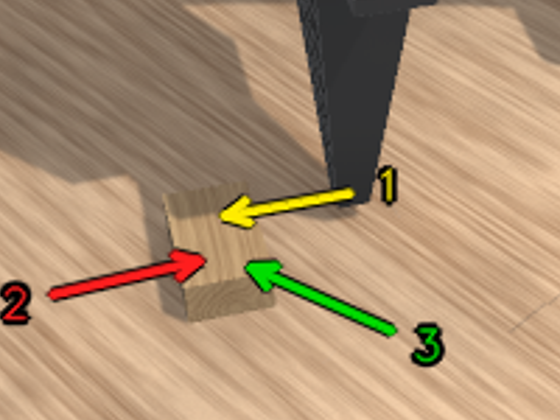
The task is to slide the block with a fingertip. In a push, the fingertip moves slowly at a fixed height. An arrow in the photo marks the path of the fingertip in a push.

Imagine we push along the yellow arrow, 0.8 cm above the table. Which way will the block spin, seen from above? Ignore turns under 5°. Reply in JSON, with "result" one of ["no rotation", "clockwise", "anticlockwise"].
{"result": "anticlockwise"}
